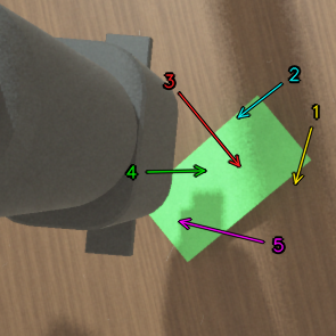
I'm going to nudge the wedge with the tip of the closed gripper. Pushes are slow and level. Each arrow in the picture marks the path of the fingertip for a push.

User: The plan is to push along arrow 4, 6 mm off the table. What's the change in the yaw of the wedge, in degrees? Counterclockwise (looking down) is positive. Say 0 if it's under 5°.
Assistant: 21
